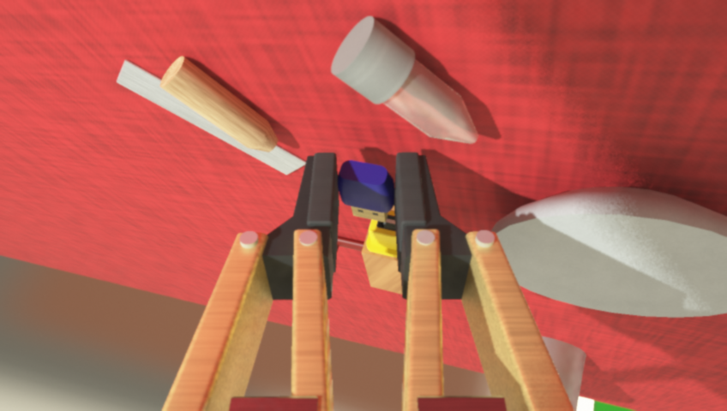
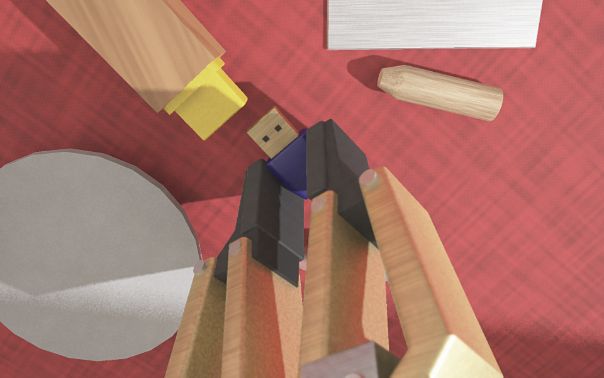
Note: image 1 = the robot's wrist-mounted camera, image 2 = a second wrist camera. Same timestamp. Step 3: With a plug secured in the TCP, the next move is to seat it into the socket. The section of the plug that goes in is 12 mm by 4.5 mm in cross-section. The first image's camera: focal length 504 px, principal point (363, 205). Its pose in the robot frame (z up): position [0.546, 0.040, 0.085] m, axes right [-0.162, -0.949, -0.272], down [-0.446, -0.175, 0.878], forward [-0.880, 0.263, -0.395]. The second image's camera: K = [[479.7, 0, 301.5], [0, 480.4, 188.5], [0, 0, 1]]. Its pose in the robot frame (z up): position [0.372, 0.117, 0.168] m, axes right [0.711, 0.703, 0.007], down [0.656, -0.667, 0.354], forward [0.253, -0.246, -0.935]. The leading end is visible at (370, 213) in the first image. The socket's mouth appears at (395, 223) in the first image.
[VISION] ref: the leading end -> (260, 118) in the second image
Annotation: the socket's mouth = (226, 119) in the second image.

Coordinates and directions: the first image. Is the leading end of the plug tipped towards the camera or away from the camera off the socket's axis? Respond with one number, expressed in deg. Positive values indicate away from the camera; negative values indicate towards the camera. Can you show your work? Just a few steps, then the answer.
If it were straight, the plug would be seen about 25° from end-on
It's seen about 25° from end-on
Its back end leans 25 - 25 = 0°
Final answer: 0
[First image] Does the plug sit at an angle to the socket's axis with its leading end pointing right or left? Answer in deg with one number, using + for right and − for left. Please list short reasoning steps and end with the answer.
Leading end at (370, 213)
20 mm back along its center line: (366, 187)
If it were straight, that would be at (366, 187)
The difference has a component of 0.0 px right
At about 3.12 px/mm, that's 0.0 / 3.12 = 0.0 mm
Its back end leans asin(0.0 / 20) = 0° that way
Final answer: 0
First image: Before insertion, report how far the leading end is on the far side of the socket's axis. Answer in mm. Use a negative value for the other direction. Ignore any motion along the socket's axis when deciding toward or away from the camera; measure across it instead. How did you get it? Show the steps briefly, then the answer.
The first image: leading end at (370, 213), socket at (395, 223)
The second image: leading end at (260, 118), socket at (226, 119)
Let g be the gap along the axis, d the offset away from the first image's camera, and s the offset to the right in the first image
s ≈ -8.4 mm
In the first image it looks 4.4 mm out along the axis: 0.4 g + 0.91 d + 0.05 s = 4.4
In the second image it looks 7.0 mm out along the axis: 1.0 g - 0.05 d - 0.04 s = 7.0
Solving: g = 6.8 mm, d = 2.3 mm
Final answer: 2.3
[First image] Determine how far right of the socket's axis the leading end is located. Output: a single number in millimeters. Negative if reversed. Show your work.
Leading end at (370, 213), socket at (395, 223)
Gap along the axis ≈ 6.9 mm
Pushed straight in, it lands at (372, 221)
Its miss has a component of 22.8 px left
Scale that way ≈ 2.72 px/mm
Offset = 22.8 / 2.72 = 8.4 mm
Final answer: -8.4
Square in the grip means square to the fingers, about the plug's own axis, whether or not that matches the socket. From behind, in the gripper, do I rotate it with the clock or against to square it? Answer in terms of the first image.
against
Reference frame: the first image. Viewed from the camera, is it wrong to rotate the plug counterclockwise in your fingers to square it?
No
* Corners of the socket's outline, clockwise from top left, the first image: (380, 213), (414, 221), (410, 234), (377, 226)
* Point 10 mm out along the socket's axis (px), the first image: (394, 212)
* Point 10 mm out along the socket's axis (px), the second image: (247, 142)
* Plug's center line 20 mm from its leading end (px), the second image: (301, 163)
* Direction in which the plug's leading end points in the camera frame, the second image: [-0.66, -0.70, -0.27]
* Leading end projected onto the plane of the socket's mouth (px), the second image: (245, 102)
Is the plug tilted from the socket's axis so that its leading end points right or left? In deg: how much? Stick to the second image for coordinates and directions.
0 degrees
